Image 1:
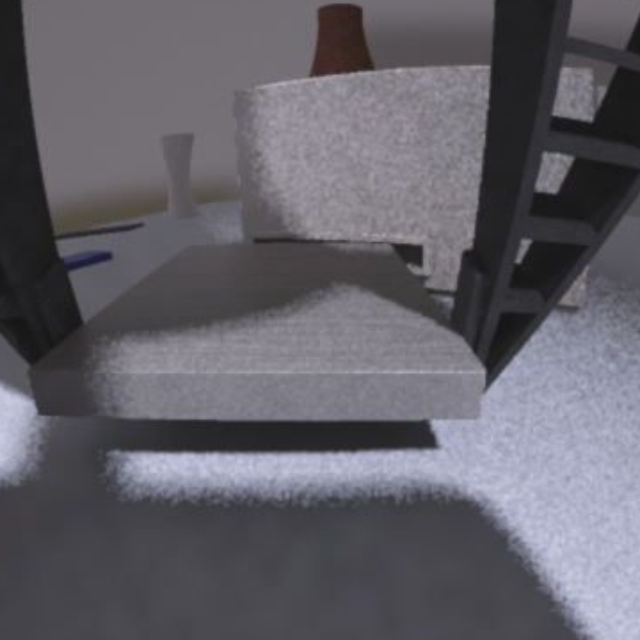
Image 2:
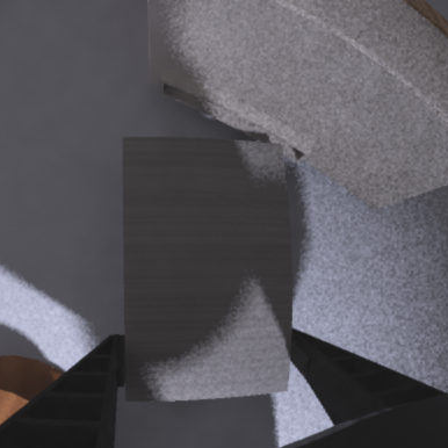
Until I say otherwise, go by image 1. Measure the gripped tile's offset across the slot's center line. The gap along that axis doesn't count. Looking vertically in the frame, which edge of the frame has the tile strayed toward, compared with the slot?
The top edge

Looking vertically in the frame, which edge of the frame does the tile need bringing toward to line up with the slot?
The bottom edge

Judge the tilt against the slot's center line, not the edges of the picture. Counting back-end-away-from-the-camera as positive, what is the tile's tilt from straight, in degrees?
-26 degrees

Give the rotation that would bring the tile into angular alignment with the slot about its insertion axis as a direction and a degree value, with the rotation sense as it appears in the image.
anticlockwise 3 deg

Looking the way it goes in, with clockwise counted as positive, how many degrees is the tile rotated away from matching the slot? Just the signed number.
+3

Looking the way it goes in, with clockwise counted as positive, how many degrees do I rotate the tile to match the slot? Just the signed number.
-3

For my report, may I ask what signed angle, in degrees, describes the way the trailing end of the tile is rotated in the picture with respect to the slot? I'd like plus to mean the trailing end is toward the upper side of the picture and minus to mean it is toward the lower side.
-10°

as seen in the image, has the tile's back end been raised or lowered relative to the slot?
it's been lowered.

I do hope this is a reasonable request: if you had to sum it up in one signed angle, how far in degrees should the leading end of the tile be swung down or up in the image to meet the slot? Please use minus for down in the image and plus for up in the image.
-10°

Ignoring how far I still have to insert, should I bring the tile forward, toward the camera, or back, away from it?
I should bring it forward.
